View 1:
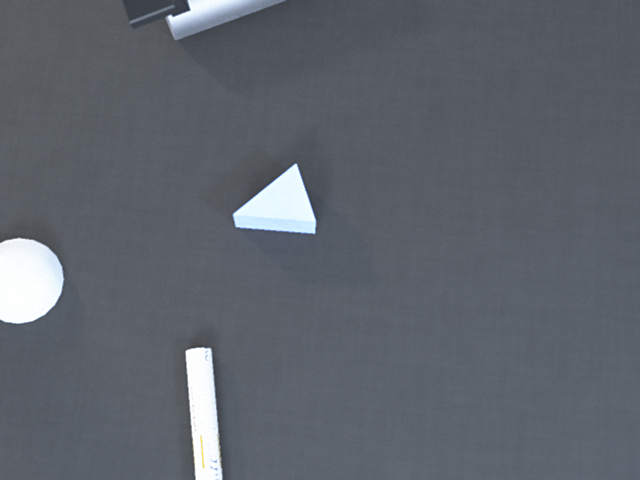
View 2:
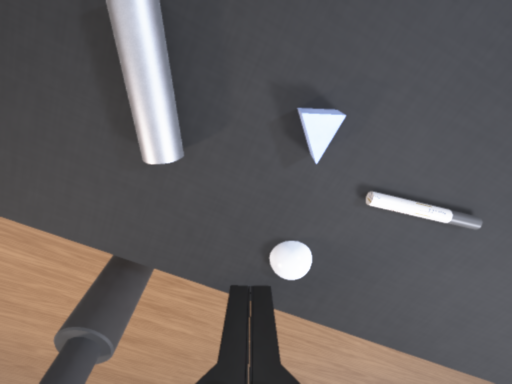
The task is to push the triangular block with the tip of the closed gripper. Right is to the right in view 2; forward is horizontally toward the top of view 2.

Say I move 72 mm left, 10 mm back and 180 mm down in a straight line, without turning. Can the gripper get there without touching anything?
Yes.
